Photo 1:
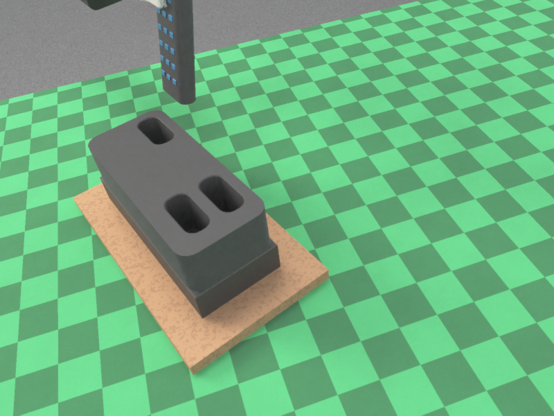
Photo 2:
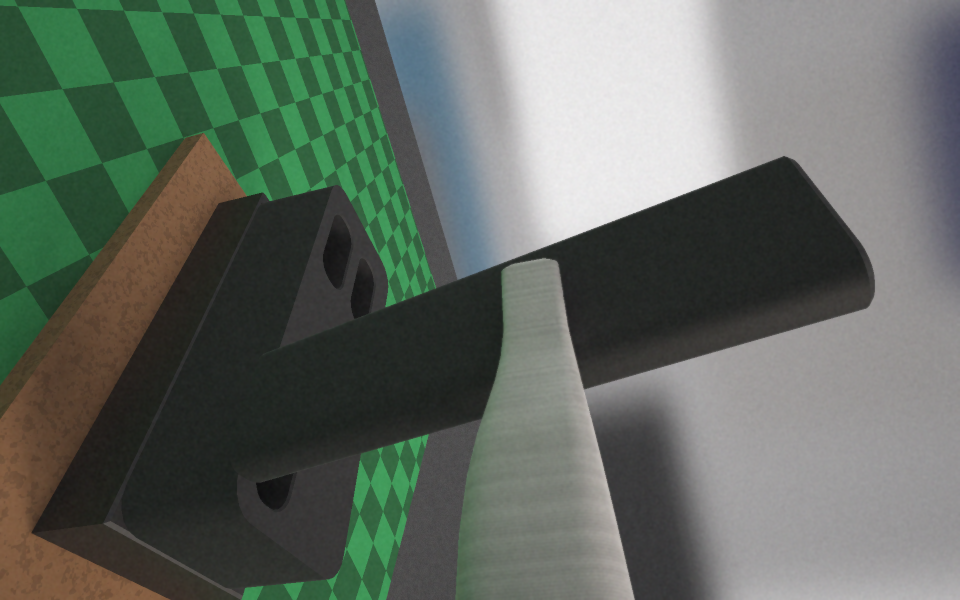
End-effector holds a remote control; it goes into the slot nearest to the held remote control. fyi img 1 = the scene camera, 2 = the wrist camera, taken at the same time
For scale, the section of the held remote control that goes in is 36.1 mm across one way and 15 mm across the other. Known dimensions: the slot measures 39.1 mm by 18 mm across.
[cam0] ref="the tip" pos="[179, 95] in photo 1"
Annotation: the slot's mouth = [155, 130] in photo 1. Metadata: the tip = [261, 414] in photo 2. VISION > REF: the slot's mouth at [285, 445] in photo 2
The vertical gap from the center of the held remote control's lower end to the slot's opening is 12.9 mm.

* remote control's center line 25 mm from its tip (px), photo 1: [177, 65]
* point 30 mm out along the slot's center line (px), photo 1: [144, 97]
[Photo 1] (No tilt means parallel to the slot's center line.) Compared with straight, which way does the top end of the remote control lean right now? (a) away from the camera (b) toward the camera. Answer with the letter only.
a
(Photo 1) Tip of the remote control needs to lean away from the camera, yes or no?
Yes
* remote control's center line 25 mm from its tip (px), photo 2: [339, 388]
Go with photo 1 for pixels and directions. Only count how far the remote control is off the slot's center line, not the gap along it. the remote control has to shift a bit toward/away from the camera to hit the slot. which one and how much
toward, 19.6 mm
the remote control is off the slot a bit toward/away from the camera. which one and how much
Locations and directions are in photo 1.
away, 19.6 mm
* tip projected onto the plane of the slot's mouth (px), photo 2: [217, 421]
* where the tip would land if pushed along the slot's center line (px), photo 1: [182, 108]
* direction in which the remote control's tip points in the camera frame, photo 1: [-0.07, 0.77, 0.63]
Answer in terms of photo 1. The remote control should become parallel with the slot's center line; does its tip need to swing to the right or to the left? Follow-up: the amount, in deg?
11 degrees right
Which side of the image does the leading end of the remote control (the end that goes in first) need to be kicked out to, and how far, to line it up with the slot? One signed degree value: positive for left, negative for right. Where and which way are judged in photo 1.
-11°
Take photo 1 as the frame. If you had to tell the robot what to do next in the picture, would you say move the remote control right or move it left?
I'd say move it left.
